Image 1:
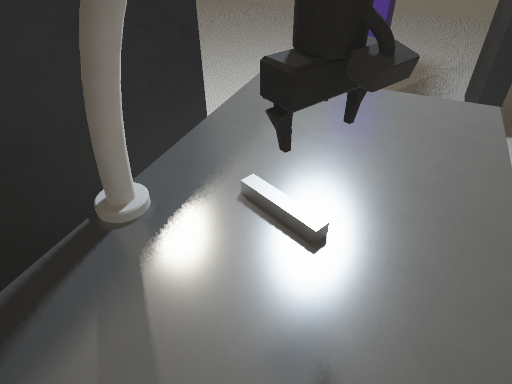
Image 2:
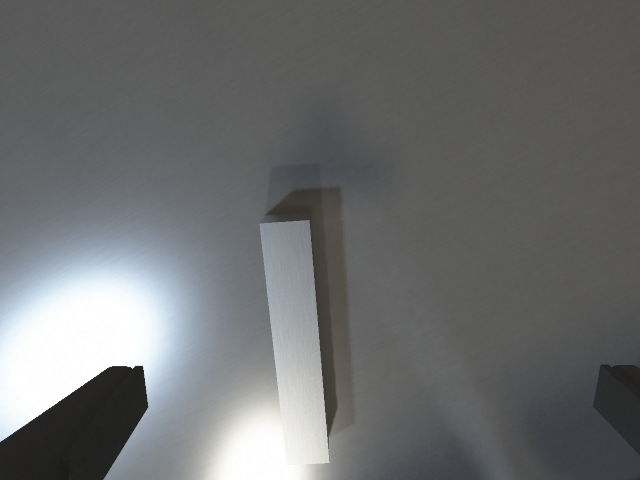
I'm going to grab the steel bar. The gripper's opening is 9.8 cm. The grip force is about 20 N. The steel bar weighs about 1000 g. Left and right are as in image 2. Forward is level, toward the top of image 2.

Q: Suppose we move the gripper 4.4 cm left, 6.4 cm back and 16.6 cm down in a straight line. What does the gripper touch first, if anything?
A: Nothing
